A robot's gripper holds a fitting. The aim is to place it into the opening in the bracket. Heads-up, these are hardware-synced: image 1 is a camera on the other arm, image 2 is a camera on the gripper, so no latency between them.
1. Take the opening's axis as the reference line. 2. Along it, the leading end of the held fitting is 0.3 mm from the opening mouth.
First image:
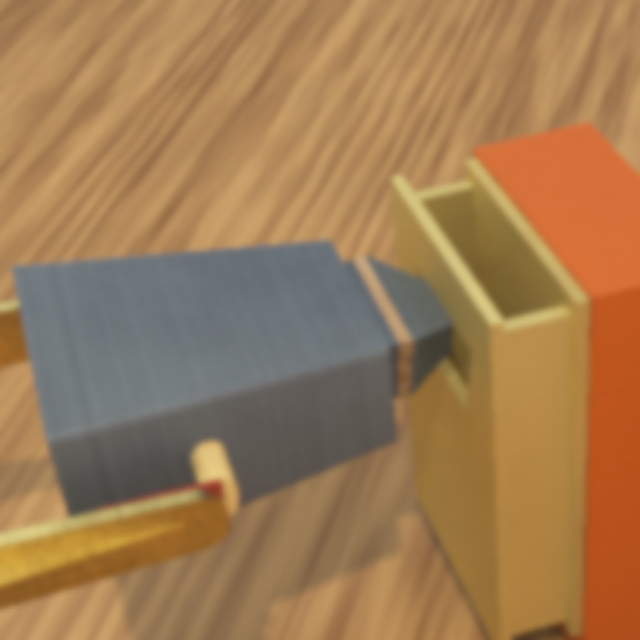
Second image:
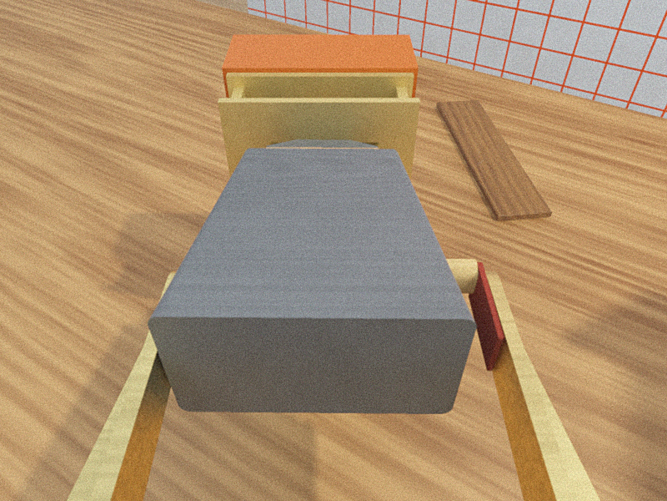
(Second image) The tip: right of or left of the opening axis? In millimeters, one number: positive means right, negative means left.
-0.5
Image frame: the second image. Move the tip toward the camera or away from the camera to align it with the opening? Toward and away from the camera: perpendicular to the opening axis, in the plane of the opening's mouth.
Away
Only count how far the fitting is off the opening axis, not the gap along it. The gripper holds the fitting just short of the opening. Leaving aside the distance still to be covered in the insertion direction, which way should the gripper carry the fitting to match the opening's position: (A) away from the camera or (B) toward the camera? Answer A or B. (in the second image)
A
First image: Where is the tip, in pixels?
[441, 319]
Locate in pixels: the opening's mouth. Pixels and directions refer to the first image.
[444, 342]
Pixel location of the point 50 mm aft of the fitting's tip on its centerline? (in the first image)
[188, 379]
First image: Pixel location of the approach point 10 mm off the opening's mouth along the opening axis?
[395, 354]
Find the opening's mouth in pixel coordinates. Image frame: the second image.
[324, 166]
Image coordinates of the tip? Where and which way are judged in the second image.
[323, 151]
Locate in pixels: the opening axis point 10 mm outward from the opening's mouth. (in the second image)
[324, 185]
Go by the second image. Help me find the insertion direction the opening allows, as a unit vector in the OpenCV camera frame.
[0.00, -0.69, 0.72]
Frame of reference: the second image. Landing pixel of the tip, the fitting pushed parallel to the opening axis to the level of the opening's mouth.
[323, 151]
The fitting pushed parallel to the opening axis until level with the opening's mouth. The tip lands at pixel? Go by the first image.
[442, 318]
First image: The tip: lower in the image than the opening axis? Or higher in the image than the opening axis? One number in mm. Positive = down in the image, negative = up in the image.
-4.6
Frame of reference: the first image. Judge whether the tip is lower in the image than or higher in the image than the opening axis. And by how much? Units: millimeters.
Higher, 4.6 mm
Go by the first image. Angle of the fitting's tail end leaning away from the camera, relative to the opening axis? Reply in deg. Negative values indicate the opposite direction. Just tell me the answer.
0
